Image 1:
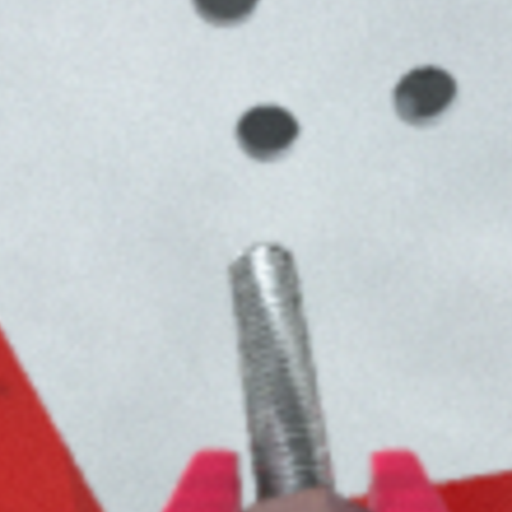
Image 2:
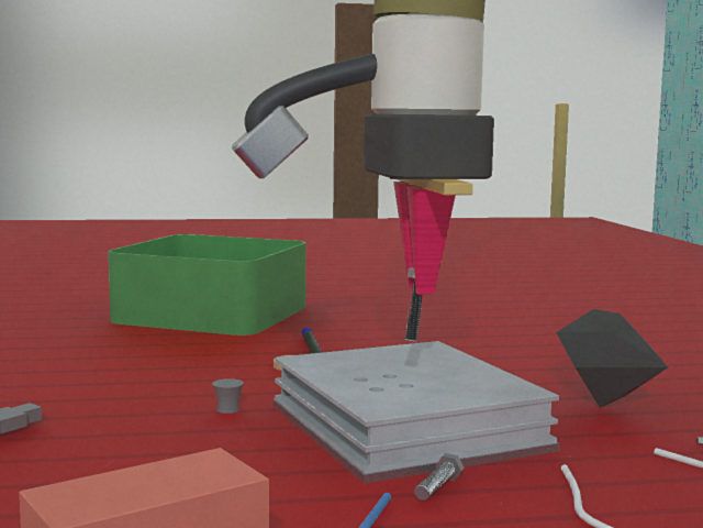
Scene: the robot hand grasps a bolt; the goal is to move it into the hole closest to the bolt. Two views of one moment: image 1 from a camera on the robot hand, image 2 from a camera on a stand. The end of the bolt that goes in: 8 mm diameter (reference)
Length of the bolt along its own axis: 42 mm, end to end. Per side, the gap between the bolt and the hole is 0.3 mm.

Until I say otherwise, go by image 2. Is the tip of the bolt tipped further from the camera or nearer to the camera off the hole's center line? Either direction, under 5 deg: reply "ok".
Nearer
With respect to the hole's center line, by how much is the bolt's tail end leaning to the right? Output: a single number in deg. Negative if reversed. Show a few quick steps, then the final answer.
Tip at [410, 340]
20 mm back along its center line: [415, 306]
If it were straight, that would be at [411, 306]
The difference has a component of 4.0 px to the right
At about 1.74 px/mm, that's 4.0 / 1.74 = 2.3 mm
Its tail end leans asin(2.3 / 20) = 7° that way, so its tip points to the left
=> 7
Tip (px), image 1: [262, 264]
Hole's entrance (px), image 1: [267, 133]
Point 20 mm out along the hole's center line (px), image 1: [263, 216]
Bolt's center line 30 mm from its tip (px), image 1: [293, 477]
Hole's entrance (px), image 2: [406, 385]
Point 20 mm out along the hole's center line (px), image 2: [407, 352]
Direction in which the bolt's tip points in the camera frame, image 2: [-0.14, 0.99, 0.01]
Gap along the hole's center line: 27.1 mm
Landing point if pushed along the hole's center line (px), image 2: [409, 385]
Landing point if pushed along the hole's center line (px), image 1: [268, 147]
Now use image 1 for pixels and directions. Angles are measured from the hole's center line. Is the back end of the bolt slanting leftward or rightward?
It slants rightward.
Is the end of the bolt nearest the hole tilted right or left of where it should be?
left
